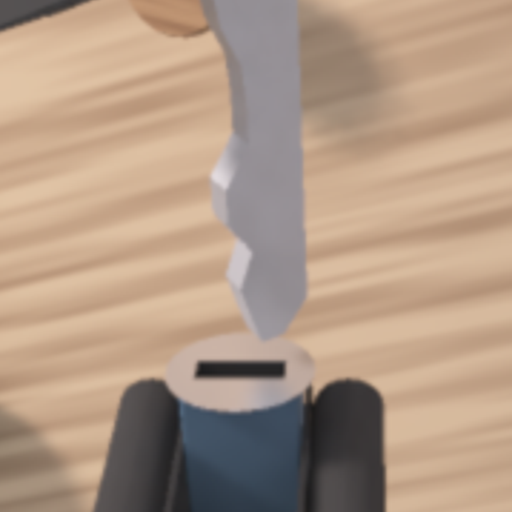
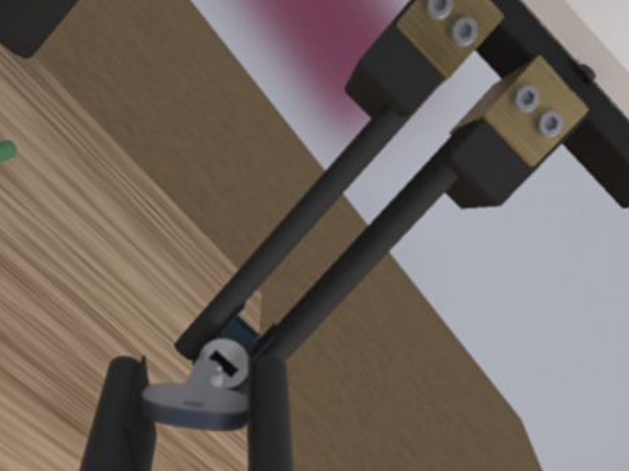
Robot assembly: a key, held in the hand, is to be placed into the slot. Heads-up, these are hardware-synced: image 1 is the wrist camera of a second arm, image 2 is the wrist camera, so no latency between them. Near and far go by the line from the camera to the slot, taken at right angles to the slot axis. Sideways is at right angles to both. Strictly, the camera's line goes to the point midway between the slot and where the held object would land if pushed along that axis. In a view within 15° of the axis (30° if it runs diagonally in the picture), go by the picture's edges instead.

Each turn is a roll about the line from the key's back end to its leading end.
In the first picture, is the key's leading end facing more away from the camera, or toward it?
Away
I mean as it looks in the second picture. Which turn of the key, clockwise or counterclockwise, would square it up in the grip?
Counterclockwise
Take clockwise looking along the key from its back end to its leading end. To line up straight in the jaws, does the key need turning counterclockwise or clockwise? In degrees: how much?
Counterclockwise, 8°
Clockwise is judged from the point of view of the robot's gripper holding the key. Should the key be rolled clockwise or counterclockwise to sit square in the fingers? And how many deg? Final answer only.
Counterclockwise, 8°
